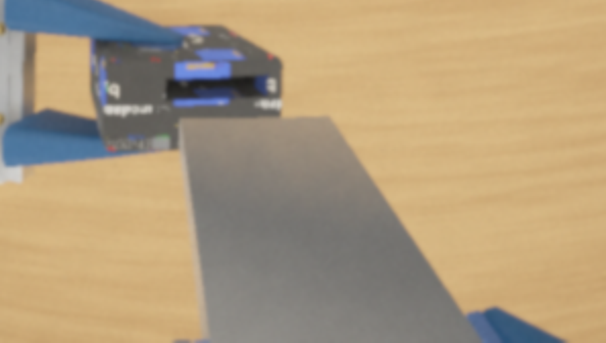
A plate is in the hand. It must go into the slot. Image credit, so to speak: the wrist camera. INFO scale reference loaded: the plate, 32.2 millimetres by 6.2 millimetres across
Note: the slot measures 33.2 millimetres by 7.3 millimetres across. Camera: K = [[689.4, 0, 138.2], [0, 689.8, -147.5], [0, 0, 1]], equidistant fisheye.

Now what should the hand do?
Swing the plate's back end 8° right and 6° up in the image, pivoting on its leading end. Shift the plate 9.5 mm right and 8.0 mm down in the image. Then slide it straight in.
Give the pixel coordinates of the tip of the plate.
(254, 130)
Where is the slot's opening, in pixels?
(217, 88)
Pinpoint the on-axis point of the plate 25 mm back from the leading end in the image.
(275, 184)
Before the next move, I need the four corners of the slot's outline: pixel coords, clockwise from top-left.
(166, 78), (268, 74), (267, 96), (165, 101)
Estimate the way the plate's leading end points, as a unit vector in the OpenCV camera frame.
[0.01, -0.01, 1.00]
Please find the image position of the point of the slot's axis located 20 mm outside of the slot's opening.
(234, 104)
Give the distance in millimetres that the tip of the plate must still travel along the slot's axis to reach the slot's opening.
70.8 mm
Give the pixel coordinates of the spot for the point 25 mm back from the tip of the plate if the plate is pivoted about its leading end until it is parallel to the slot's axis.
(294, 169)
